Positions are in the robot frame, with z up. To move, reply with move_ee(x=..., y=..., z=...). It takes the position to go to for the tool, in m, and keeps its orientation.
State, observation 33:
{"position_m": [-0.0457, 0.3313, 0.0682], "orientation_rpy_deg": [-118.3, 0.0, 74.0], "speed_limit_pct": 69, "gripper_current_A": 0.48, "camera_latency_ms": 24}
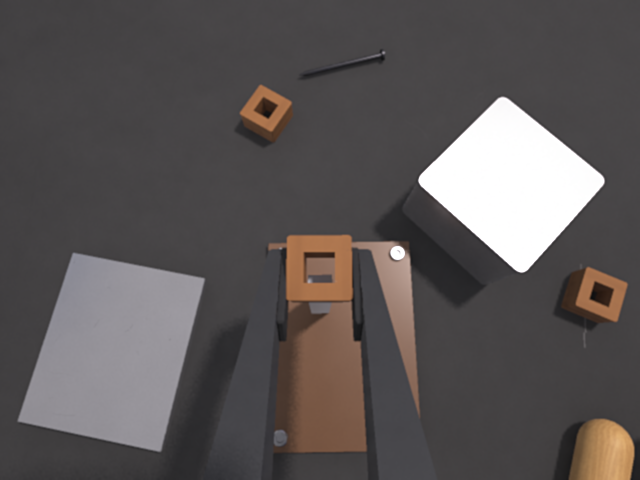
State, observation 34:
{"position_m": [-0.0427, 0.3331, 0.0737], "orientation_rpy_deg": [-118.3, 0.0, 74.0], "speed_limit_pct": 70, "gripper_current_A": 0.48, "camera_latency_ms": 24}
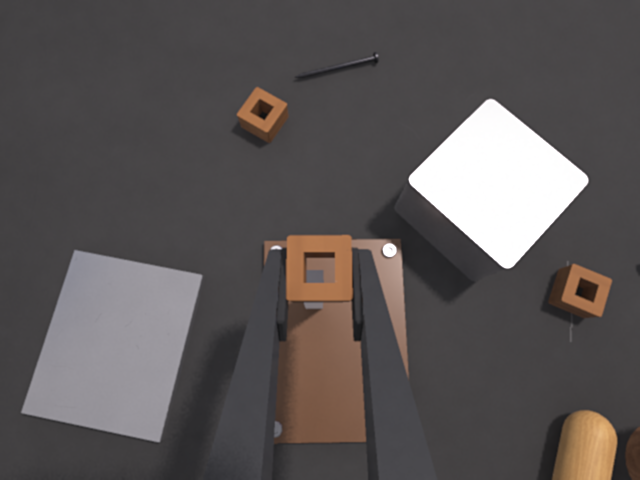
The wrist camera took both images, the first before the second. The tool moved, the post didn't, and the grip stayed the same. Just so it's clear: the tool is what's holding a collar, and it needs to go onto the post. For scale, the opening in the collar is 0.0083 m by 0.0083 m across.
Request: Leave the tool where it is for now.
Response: move_ee(x=-0.0427, y=0.3331, z=0.0737)
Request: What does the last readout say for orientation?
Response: [-118.3, 0.0, 74.0]
